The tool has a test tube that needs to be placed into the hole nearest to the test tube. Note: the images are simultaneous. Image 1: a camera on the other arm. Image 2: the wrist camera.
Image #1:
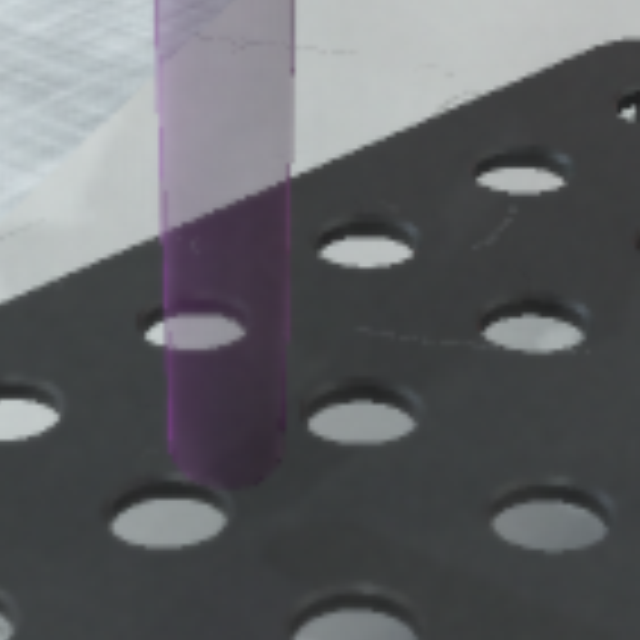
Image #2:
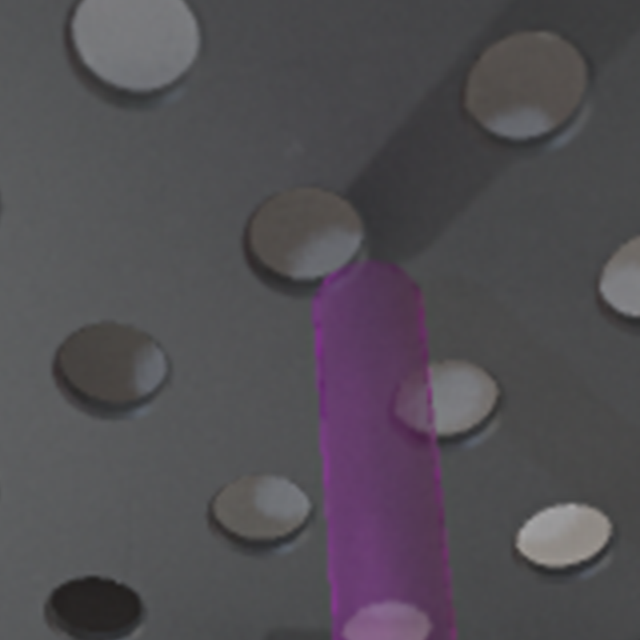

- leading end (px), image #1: (227, 453)
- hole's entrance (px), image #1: (167, 508)
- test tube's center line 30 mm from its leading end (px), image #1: (225, 130)
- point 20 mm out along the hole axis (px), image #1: (152, 287)
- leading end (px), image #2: (367, 296)
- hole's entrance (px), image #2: (306, 243)
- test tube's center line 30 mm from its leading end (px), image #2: (390, 583)
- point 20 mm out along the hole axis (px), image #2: (312, 387)
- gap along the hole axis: 5.8 mm
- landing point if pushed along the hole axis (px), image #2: (364, 257)
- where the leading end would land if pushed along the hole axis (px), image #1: (229, 514)
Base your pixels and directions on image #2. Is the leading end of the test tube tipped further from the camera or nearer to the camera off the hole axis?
nearer
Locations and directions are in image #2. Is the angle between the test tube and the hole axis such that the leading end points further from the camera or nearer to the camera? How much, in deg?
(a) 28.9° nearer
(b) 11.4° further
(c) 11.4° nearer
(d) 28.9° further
c
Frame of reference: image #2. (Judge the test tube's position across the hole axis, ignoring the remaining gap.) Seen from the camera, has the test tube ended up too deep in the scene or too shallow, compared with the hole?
Too deep
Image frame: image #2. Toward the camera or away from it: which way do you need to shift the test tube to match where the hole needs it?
Toward
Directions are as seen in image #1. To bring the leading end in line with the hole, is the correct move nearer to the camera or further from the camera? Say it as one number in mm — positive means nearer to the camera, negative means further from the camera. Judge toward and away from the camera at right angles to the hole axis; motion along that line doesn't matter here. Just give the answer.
-1.3
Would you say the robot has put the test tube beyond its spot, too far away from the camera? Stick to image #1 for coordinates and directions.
No
